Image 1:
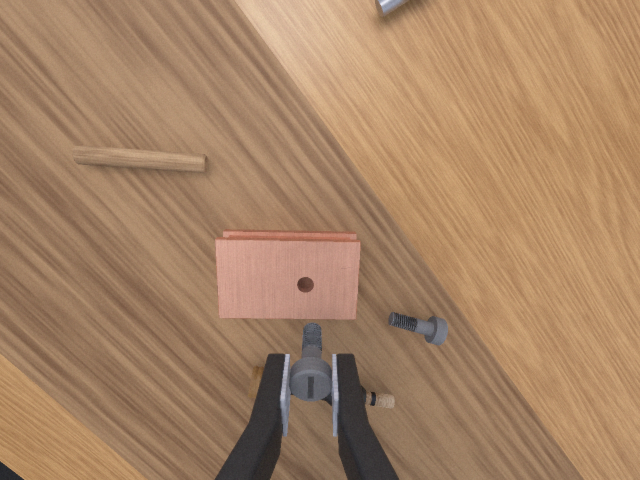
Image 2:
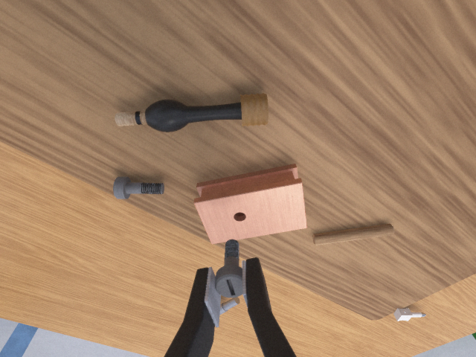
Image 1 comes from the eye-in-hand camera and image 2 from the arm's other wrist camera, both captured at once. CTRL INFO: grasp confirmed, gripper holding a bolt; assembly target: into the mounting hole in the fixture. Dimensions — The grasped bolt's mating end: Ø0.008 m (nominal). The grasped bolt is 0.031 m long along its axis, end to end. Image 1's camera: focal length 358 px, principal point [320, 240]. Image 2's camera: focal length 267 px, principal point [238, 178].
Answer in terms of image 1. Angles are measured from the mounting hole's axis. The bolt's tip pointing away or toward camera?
toward
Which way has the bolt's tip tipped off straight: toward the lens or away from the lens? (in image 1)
Toward the lens, by 10°.
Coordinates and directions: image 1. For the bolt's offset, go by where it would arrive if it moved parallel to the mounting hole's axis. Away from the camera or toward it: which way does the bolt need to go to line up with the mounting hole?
toward
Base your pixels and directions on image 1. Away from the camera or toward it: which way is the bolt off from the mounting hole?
away
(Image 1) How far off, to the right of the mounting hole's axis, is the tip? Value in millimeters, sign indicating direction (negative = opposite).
3
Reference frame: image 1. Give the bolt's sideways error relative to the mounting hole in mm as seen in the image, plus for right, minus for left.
+3 mm
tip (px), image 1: [312, 329]
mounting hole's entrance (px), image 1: [305, 284]
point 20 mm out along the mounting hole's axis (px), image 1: [304, 302]
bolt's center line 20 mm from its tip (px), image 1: [311, 364]
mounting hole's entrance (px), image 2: [239, 216]
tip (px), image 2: [232, 244]
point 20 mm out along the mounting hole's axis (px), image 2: [240, 239]
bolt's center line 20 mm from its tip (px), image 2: [231, 270]
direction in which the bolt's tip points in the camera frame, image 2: [0.00, -0.43, 0.90]
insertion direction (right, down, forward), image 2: [-0.02, -0.59, 0.81]
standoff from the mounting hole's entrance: 30 mm
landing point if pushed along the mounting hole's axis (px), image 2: [232, 209]
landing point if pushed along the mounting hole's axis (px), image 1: [312, 300]
